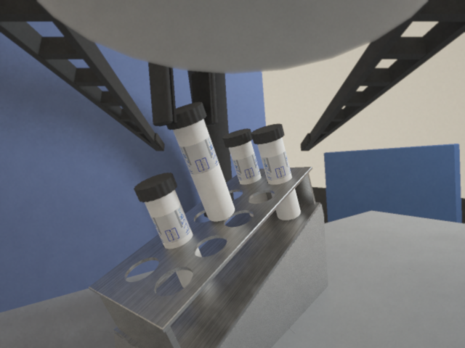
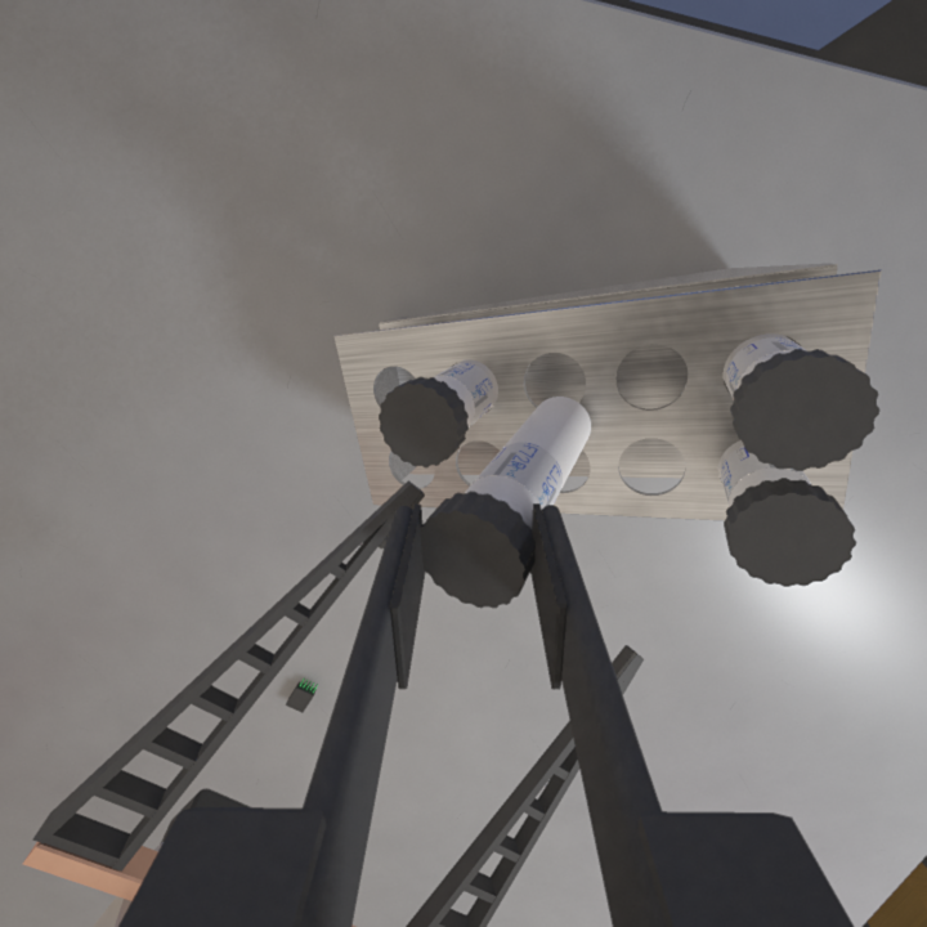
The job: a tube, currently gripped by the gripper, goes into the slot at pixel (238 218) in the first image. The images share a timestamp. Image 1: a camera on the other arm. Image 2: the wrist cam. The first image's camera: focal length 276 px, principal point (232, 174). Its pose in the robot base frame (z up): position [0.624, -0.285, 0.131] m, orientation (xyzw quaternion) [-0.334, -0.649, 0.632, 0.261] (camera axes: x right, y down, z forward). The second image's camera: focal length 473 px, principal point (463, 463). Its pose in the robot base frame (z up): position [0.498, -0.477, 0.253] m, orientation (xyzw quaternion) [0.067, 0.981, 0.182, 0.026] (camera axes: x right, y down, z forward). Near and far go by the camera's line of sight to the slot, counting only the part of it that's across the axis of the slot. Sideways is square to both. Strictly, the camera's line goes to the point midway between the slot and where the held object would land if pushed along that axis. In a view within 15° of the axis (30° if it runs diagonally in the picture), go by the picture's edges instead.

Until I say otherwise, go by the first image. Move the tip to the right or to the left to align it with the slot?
right

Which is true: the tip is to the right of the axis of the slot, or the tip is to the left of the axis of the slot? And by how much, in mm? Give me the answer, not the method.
left, 10.5 mm

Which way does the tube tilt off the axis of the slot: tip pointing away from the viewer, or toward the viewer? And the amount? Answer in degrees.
away, 6°

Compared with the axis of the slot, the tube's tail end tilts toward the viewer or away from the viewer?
toward

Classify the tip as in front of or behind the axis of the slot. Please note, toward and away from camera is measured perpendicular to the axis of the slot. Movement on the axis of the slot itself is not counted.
behind

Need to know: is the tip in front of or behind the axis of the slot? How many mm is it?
behind, 14.0 mm
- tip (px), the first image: (221, 213)
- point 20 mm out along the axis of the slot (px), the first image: (230, 193)
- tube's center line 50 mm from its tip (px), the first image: (199, 154)
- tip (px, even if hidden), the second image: (561, 423)
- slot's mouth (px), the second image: (560, 467)
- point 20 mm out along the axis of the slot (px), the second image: (549, 489)
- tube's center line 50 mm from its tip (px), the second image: (515, 491)
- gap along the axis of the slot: 1.1 mm
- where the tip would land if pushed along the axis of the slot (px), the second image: (562, 422)
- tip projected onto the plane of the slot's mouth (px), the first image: (222, 215)
